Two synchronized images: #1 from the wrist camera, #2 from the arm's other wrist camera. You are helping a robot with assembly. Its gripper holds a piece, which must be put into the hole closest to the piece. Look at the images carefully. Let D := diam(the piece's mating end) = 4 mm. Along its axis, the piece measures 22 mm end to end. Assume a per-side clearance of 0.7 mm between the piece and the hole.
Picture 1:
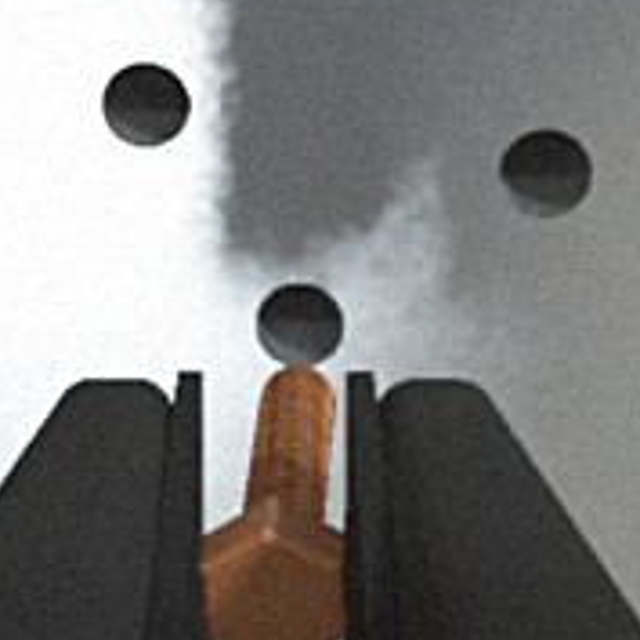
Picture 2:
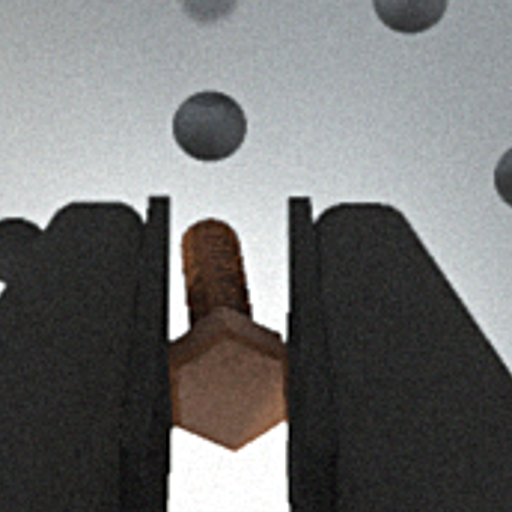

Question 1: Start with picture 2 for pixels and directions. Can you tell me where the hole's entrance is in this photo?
(209, 126)
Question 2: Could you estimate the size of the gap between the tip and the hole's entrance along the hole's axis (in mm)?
17
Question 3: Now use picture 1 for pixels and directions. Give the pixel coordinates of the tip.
(298, 398)
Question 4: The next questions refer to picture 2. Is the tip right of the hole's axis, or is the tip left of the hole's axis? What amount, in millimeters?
0 mm
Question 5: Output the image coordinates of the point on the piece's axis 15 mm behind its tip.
(223, 341)
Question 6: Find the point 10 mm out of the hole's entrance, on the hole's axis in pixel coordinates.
(211, 173)
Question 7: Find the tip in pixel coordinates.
(210, 245)
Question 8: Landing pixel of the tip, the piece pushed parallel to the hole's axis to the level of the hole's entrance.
(207, 158)
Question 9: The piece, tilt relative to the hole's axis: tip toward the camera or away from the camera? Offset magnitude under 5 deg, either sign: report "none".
none
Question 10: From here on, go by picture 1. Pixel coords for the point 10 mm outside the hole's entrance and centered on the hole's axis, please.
(296, 391)
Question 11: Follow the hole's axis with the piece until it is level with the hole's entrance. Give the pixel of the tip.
(302, 287)
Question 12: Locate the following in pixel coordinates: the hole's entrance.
(299, 325)
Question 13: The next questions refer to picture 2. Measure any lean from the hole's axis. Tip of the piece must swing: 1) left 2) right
2
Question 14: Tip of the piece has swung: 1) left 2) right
1
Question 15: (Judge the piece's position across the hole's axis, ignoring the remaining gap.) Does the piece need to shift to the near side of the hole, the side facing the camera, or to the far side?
near
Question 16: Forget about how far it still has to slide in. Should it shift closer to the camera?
Yes
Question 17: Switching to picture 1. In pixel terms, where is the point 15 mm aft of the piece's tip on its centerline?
(280, 532)
